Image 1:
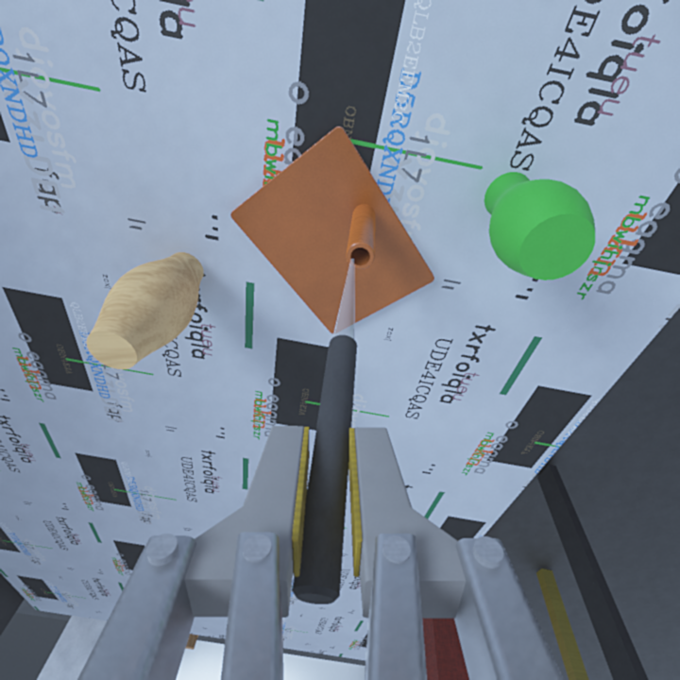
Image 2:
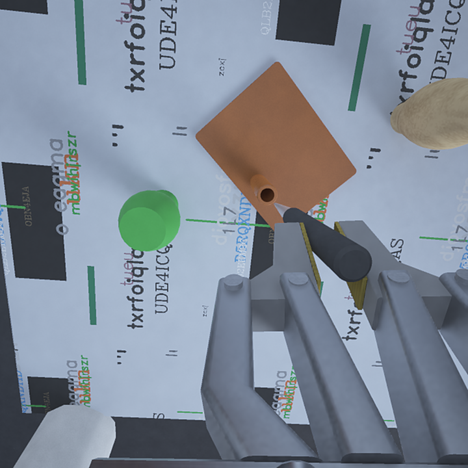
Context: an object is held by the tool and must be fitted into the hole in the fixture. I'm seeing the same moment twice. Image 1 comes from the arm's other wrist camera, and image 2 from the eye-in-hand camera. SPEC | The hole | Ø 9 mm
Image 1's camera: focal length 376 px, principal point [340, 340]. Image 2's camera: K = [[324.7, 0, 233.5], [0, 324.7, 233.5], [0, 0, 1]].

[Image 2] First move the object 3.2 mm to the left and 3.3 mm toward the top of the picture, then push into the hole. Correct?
No. Tilt the object's tail end 5° toward the bottom of the picture, pivoting on its leading end. Then make that move, and guide it straight in.
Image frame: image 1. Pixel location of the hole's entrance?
[360, 256]
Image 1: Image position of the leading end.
[352, 260]
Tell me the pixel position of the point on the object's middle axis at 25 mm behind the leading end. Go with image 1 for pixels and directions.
[348, 294]
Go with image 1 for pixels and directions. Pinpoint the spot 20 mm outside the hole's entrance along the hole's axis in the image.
[358, 277]
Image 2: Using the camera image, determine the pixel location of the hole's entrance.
[267, 195]
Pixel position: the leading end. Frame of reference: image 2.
[275, 203]
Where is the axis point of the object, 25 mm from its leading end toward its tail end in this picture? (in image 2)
[282, 209]
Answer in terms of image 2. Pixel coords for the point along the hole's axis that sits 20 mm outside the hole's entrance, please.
[271, 201]
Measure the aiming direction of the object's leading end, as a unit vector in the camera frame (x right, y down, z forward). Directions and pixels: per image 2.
[-0.03, -0.21, 0.98]
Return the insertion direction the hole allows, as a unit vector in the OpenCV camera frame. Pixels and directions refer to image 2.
[-0.03, -0.30, 0.95]
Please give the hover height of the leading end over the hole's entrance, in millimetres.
11.4
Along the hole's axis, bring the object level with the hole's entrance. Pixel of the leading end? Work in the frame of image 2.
[272, 200]
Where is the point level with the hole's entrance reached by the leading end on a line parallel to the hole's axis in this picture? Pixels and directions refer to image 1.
[353, 249]
